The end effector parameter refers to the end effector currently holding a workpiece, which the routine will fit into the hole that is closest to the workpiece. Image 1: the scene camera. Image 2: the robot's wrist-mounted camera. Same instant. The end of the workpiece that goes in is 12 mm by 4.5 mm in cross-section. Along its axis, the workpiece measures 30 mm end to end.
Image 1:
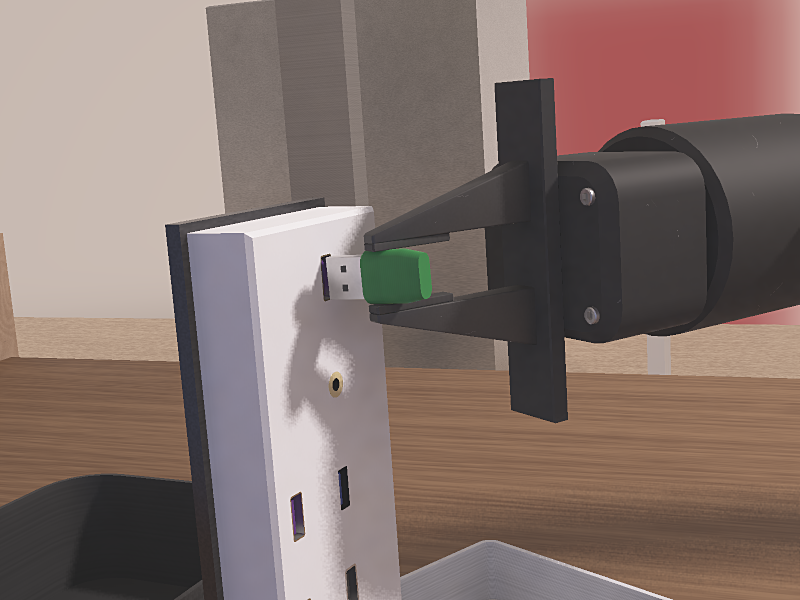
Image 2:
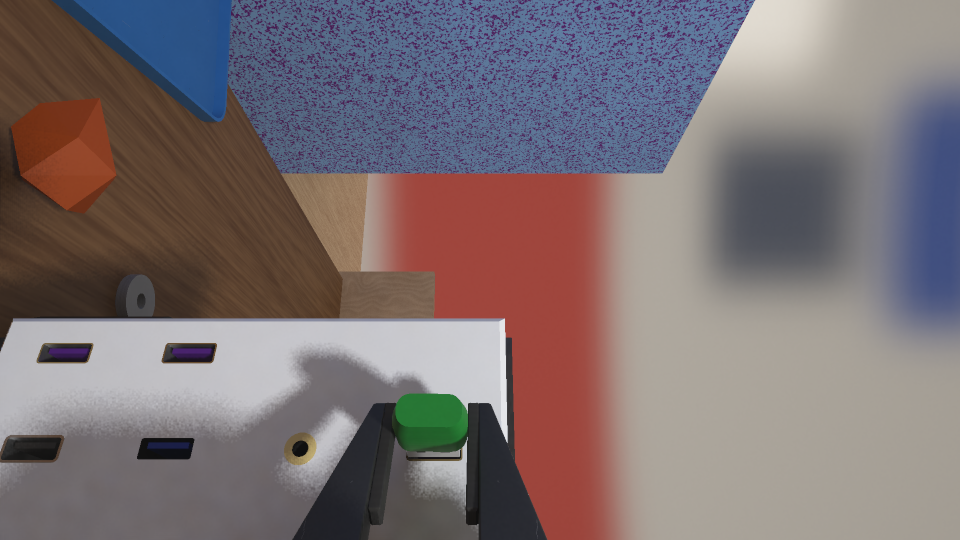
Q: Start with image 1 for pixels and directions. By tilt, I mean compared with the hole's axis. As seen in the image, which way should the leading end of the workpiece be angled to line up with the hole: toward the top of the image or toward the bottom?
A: top
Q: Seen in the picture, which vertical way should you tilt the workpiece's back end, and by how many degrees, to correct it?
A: Down, 2°
